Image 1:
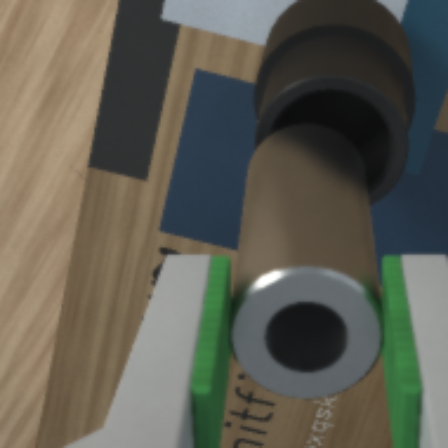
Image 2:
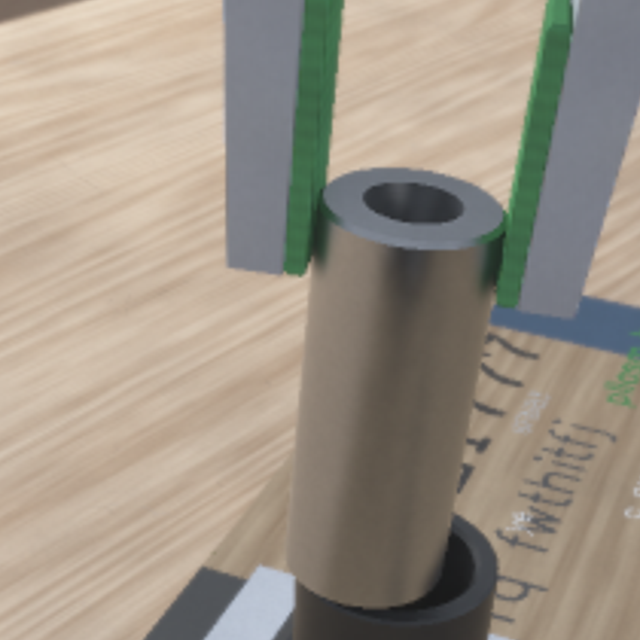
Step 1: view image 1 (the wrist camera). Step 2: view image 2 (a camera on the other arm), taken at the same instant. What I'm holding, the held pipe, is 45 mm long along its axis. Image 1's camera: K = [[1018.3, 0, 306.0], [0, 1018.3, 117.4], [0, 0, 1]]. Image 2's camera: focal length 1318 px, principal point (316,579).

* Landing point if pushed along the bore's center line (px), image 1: (307,170)
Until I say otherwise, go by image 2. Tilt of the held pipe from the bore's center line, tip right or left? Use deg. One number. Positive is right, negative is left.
-3
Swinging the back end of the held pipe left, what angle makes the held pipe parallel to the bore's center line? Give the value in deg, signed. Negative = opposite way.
3
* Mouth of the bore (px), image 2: (397,556)
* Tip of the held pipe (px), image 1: (306,178)
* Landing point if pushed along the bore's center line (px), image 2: (362,574)
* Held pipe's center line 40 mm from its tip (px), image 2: (406,252)
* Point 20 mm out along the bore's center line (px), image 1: (326,205)
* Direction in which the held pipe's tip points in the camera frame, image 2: [-0.09, 0.78, 0.62]
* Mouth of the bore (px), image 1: (331,147)
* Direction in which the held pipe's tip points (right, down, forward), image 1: [0.00, -0.38, 0.93]
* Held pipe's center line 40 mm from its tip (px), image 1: (306,313)
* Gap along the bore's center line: 3 mm
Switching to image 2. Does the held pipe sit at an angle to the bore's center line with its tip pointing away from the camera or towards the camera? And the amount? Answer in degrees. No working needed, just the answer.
Towards, 1 deg
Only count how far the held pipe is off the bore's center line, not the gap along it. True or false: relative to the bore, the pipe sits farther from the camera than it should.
False
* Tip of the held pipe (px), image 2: (363,556)
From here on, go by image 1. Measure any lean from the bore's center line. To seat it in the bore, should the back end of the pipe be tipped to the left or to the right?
left
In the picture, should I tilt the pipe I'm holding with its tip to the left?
No
